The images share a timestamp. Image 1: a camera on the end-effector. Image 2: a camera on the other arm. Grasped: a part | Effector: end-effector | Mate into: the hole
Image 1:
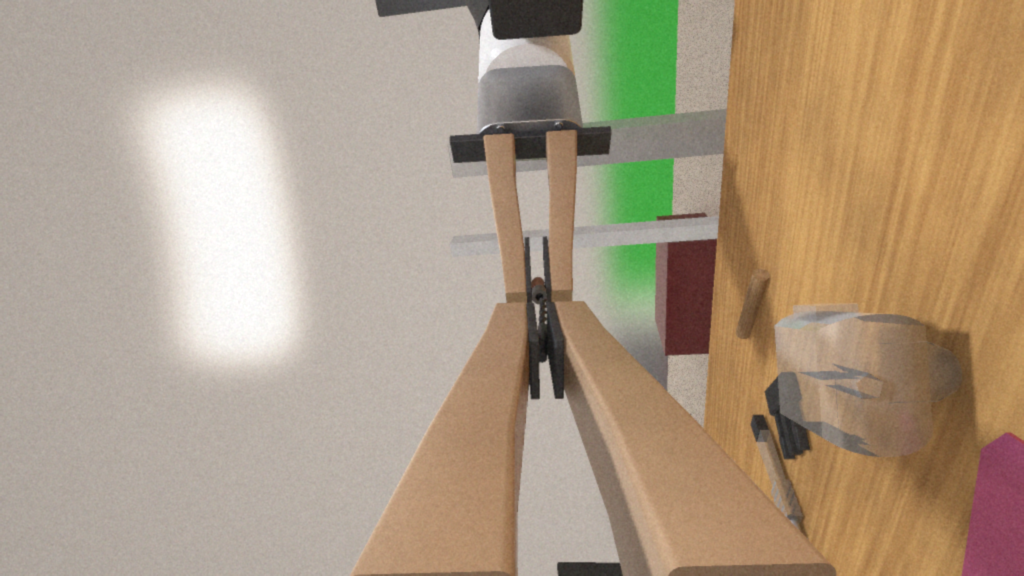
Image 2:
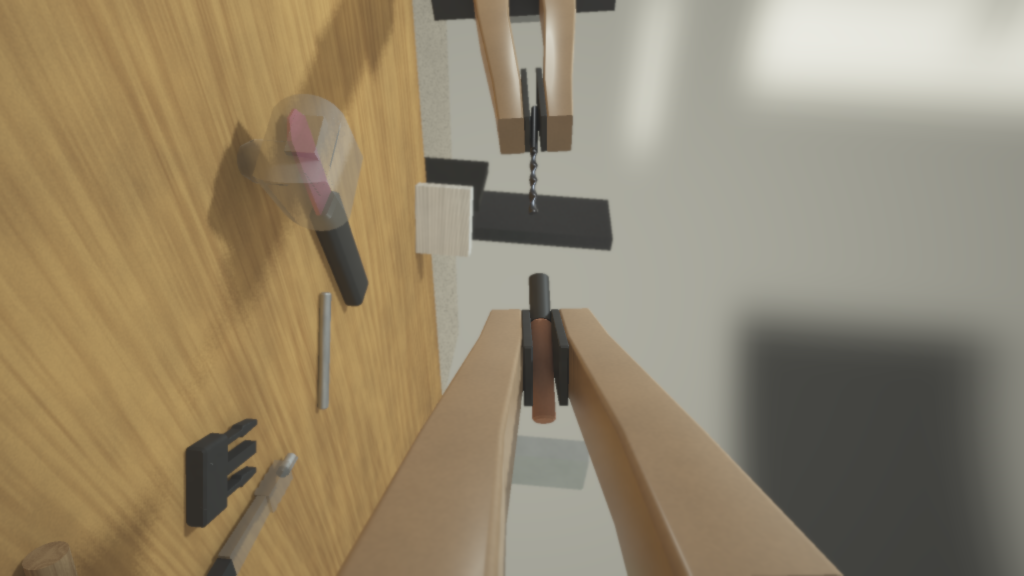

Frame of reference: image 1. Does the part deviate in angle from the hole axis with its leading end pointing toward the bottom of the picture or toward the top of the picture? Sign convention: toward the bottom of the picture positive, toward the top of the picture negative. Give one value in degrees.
-6
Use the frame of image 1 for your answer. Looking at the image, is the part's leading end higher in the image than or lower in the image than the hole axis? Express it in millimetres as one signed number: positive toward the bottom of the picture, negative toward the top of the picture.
-2.9
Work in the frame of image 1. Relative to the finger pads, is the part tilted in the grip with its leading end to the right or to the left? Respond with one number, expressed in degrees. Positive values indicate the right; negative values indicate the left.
4
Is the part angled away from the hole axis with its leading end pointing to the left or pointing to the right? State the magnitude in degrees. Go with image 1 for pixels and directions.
2 deg right
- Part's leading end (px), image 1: (543, 299)
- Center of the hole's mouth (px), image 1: (539, 297)
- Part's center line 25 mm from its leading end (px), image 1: (543, 319)
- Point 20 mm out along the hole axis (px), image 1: (540, 305)
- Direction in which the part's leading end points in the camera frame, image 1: [0.06, -0.26, 0.96]
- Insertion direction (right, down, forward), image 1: [0.02, -0.15, 0.99]
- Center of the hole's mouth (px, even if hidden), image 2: (538, 278)
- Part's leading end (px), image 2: (533, 213)
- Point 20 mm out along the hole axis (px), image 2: (536, 228)
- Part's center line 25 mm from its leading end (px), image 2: (533, 164)
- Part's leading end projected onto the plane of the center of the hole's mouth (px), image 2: (535, 273)
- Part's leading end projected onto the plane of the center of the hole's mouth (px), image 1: (542, 290)
